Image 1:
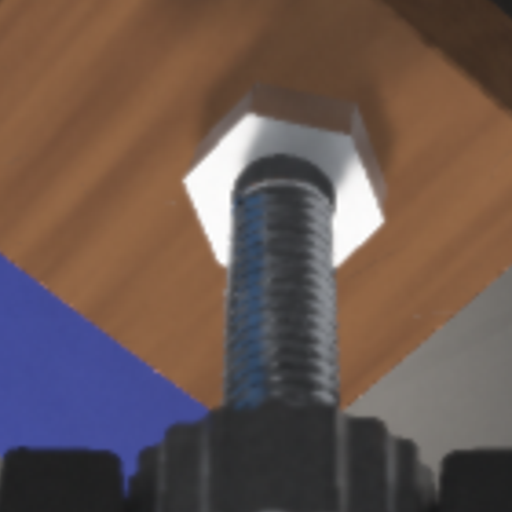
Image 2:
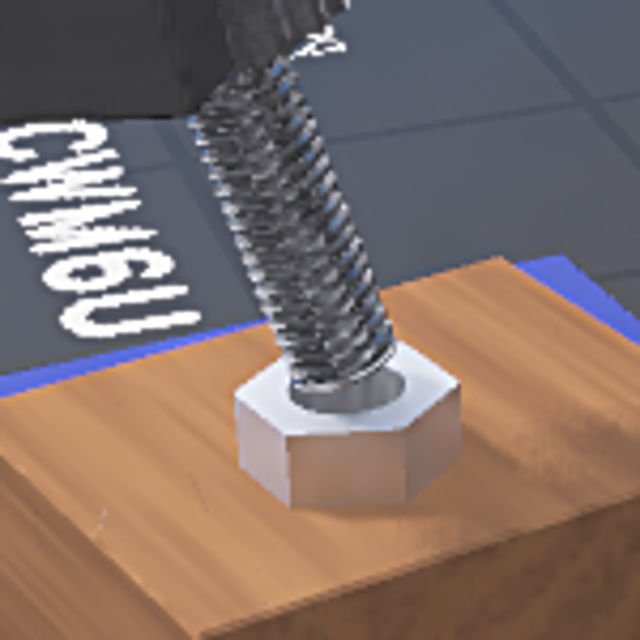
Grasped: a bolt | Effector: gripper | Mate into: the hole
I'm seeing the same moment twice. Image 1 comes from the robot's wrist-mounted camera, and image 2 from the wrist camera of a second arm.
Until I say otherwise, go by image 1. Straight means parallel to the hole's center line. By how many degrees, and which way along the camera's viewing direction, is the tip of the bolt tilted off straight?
13° toward the camera
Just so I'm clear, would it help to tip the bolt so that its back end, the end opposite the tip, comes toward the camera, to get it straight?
Yes
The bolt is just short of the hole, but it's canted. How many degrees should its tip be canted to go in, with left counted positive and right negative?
-9°
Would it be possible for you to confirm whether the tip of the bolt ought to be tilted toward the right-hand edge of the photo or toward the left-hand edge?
It ought to be tilted toward the right-hand edge.
